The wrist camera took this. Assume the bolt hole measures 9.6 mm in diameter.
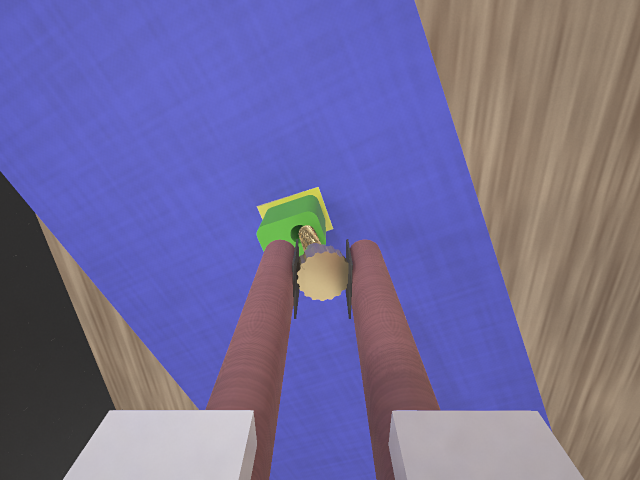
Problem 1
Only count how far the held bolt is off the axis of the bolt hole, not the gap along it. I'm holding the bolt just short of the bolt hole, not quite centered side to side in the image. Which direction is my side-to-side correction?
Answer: Leftward.
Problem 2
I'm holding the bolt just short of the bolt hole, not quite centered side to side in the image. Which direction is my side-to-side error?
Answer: Rightward.
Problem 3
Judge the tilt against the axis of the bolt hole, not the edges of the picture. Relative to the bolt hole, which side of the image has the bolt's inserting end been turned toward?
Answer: Left
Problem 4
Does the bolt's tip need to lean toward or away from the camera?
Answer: It needs to lean toward the camera.
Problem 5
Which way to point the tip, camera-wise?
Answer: Toward the camera.
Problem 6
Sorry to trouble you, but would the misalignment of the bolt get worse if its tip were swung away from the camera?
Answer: Yes
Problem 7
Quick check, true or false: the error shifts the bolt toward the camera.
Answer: True
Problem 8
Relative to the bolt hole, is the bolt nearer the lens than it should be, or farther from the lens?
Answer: Nearer
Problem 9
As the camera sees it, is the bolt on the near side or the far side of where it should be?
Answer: the near side
